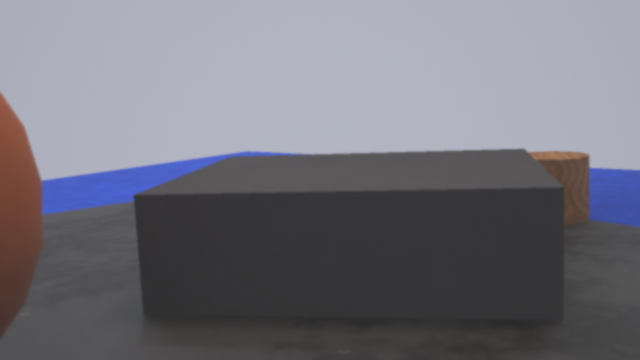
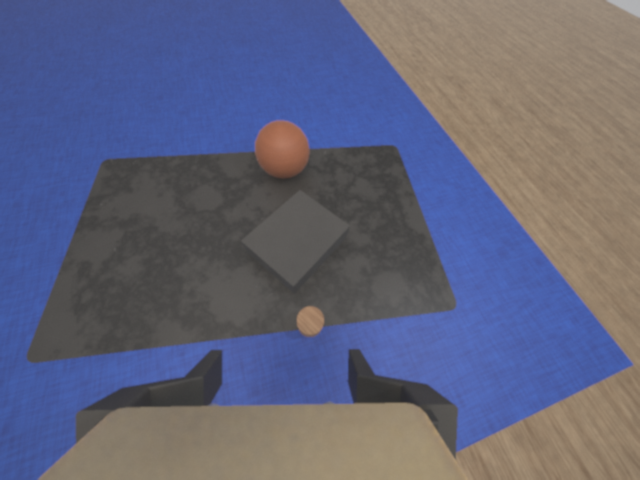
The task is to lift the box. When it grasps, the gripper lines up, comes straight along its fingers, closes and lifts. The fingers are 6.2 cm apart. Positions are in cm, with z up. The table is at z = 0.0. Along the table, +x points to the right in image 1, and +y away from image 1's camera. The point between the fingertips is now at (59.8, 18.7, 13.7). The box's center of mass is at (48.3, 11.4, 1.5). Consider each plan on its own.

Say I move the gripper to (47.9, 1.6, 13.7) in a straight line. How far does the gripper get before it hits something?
All the way

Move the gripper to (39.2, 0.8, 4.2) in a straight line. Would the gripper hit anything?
Yes.

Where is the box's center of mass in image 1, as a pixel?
(360, 220)
